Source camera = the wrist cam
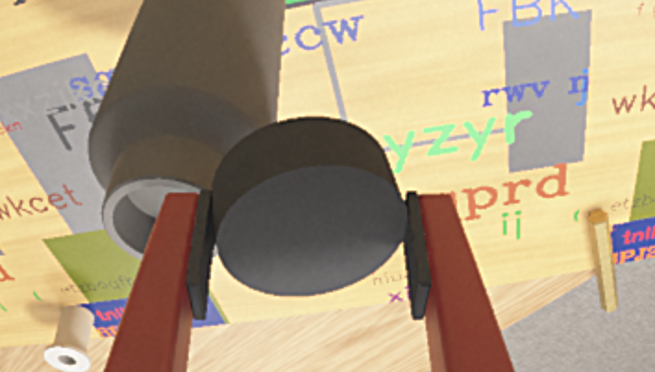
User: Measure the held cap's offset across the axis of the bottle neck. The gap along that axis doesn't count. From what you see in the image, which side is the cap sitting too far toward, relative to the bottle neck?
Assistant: The right
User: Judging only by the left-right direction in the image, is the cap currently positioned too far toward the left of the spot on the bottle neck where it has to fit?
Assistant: No
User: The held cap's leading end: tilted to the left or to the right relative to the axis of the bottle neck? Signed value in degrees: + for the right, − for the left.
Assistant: -10
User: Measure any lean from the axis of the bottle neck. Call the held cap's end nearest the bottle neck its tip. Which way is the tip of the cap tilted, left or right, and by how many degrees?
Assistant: Left, 10 degrees
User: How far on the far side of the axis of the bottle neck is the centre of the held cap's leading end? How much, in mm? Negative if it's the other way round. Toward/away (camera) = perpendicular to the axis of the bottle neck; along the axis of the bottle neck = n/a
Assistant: -18
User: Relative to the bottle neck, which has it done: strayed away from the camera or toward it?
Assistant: toward
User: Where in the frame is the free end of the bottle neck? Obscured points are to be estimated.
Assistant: (166, 226)
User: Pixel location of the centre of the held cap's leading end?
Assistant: (301, 186)
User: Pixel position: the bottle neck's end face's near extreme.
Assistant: (167, 179)
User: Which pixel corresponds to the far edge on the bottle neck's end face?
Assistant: (166, 266)
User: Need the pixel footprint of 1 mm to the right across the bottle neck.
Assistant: 4.9
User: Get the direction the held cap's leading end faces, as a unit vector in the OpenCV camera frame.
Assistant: [-0.21, -0.70, 0.68]
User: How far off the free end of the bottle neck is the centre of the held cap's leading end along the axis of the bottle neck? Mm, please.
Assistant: 3 mm
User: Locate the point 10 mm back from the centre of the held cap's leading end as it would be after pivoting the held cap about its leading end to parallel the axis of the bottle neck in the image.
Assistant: (301, 227)
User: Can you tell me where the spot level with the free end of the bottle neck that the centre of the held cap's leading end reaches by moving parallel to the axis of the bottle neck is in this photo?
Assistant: (302, 175)
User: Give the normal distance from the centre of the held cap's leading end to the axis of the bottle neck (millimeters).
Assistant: 31 mm
